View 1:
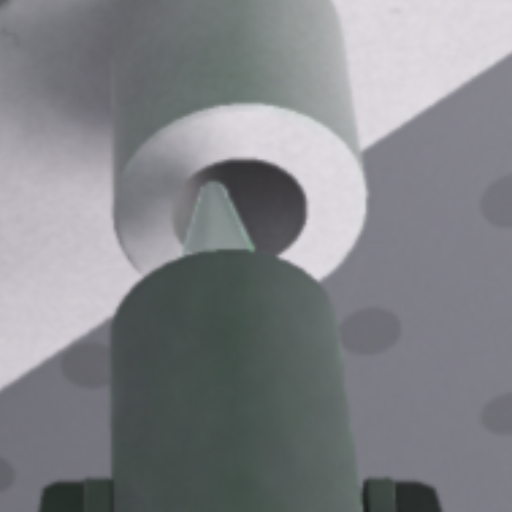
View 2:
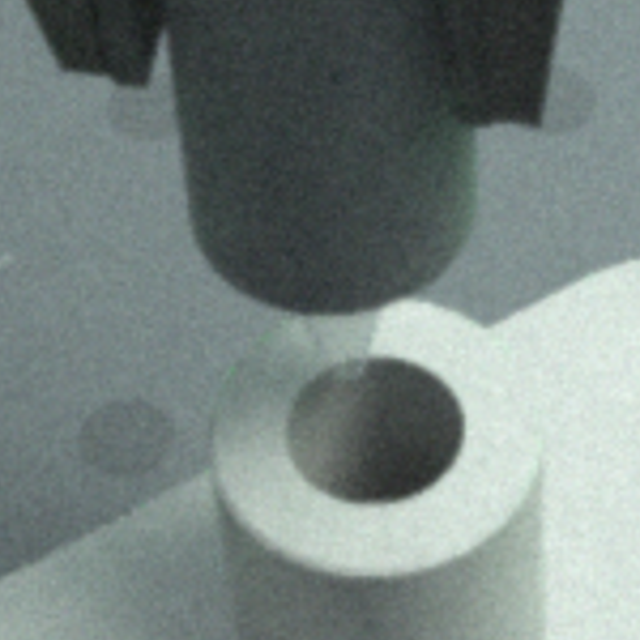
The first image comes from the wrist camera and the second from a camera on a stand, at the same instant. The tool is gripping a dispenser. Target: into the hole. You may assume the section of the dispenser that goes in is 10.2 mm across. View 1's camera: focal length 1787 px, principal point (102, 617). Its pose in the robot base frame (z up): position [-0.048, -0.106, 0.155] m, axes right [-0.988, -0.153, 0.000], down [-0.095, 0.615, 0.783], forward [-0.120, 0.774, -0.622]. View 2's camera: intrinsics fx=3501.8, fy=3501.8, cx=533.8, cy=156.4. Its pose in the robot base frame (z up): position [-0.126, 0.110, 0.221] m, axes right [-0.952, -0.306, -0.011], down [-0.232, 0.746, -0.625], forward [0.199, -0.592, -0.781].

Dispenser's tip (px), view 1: (212, 191)
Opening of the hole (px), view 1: (239, 214)
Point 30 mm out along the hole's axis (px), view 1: (258, 467)
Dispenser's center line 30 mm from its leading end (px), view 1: (231, 447)
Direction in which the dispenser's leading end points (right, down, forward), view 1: [-0.01, -0.78, 0.62]
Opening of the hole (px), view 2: (375, 429)
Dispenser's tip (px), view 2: (346, 369)
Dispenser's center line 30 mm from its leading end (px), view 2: (323, 77)
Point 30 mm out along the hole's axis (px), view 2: (351, 142)
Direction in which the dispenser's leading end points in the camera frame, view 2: [0.00, 0.62, 0.78]
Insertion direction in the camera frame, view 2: [0.01, 0.62, 0.78]
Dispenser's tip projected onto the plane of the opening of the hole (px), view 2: (347, 381)
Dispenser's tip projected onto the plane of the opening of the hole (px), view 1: (212, 181)

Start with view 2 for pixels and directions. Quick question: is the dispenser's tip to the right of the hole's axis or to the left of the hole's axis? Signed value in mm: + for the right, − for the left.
-2

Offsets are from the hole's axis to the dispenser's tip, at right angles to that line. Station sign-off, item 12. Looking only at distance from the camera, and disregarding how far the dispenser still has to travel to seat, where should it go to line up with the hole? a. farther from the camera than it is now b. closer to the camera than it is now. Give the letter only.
b

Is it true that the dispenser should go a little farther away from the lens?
No

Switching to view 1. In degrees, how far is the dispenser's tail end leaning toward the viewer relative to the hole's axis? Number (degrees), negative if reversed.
0
